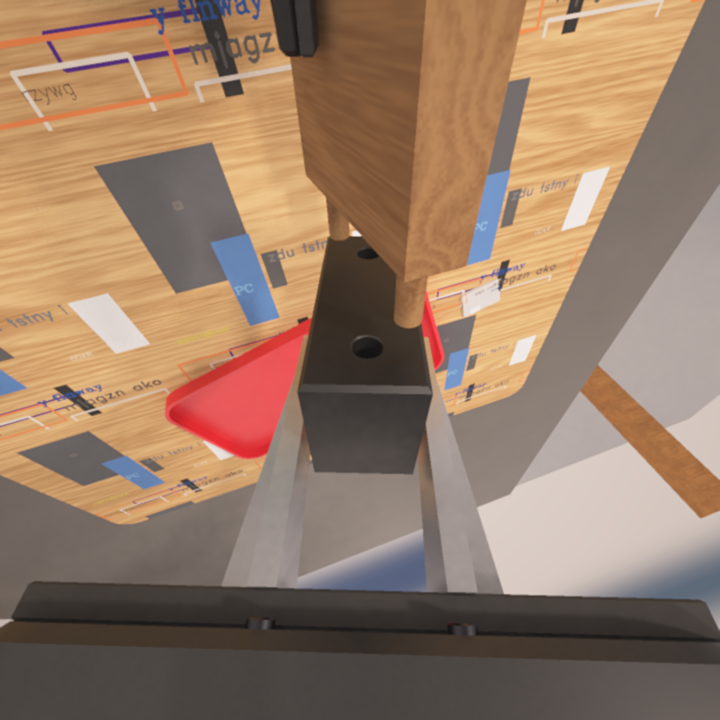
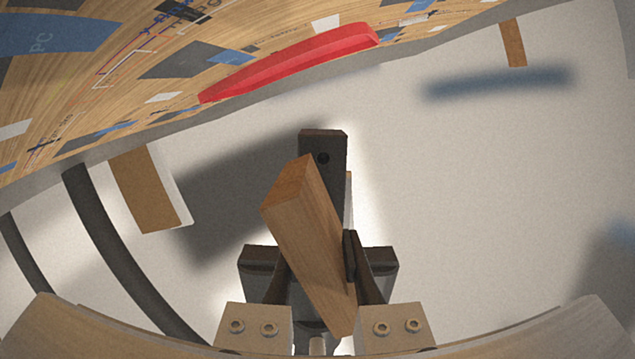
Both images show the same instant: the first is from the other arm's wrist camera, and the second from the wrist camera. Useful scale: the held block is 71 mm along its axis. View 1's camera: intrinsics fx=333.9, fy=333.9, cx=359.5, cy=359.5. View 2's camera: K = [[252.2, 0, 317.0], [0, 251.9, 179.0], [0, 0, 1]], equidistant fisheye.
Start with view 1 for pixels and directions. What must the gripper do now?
Roll the held block 24° clockwise, as seen from its tail end. Then slide it straight in.
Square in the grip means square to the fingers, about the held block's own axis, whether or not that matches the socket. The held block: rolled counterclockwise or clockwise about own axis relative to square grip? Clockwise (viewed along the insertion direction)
Counterclockwise
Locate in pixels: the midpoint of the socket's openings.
(367, 292)
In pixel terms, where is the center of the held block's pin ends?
(368, 272)
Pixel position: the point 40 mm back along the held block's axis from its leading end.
(365, 66)
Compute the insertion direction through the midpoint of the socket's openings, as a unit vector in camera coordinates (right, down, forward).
[0.00, 0.70, 0.72]
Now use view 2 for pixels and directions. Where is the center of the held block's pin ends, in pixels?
(322, 199)
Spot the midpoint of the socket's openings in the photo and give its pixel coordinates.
(322, 194)
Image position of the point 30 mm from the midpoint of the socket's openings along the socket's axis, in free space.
(323, 217)
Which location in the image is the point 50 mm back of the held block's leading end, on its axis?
(321, 248)
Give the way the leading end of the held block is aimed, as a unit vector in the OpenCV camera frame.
[0.02, -0.29, 0.96]
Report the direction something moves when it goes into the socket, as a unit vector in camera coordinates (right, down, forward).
[0.00, -0.29, 0.96]
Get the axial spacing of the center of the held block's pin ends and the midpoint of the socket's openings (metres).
0.0062 m
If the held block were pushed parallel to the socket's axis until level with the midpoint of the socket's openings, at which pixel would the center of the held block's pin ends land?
(322, 195)
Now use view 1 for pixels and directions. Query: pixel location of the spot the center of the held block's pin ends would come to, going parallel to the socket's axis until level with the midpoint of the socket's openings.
(367, 292)
